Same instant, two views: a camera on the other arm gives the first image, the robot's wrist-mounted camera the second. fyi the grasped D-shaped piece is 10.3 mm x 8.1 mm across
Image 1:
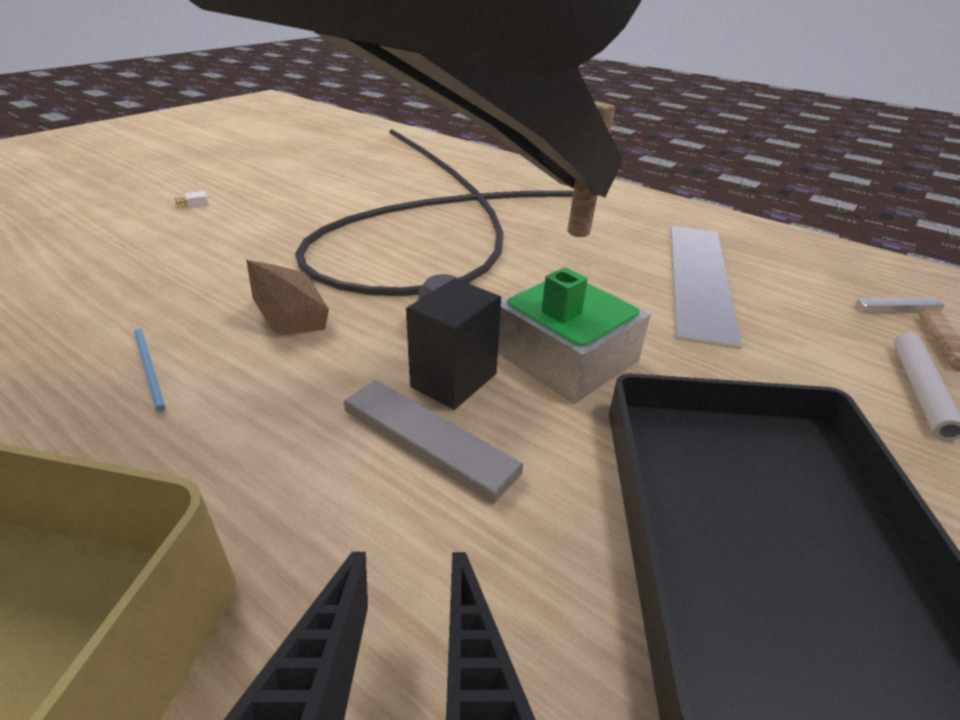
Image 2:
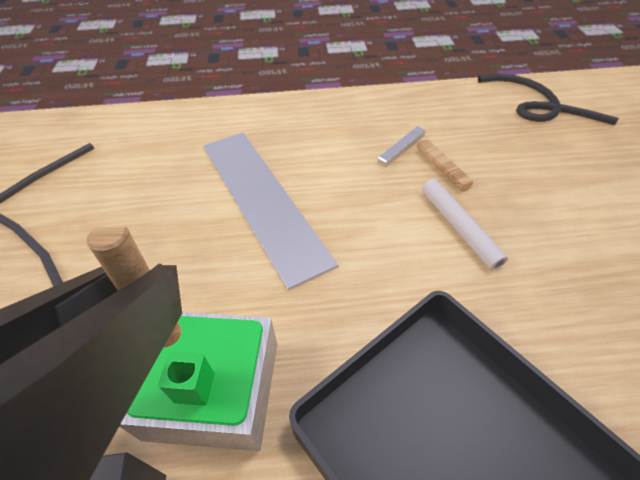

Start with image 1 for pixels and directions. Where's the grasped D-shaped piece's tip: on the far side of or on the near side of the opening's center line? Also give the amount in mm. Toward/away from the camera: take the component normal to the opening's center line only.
Far side, 4.1 mm
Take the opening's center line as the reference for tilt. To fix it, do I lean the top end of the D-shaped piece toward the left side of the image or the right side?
Left side
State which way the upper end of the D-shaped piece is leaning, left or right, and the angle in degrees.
Right, 1.8 degrees
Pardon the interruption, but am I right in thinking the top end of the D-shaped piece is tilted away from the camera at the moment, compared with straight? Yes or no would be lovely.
Yes
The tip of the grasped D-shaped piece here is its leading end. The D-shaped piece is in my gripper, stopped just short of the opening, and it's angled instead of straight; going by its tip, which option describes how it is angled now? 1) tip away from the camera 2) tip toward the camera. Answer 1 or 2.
2
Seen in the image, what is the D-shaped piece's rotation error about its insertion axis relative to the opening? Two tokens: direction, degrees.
anticlockwise 4.7
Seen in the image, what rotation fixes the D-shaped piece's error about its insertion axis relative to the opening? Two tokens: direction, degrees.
clockwise 4.7
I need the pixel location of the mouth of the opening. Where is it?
x=566, y=277
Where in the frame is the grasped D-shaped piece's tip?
x=578, y=233
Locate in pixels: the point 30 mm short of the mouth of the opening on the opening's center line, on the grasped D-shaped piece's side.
x=575, y=214
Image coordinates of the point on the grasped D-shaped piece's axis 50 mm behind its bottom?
x=600, y=112
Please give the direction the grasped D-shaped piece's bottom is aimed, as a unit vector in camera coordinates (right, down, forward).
[-0.07, 0.81, 0.58]
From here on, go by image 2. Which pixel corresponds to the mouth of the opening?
x=181, y=369
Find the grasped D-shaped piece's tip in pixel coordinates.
x=167, y=335
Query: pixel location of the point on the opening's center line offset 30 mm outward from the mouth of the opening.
x=154, y=334
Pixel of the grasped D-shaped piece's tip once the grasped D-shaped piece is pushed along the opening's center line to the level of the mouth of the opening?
x=183, y=358
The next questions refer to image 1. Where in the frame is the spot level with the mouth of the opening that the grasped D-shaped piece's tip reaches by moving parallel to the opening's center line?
x=572, y=273
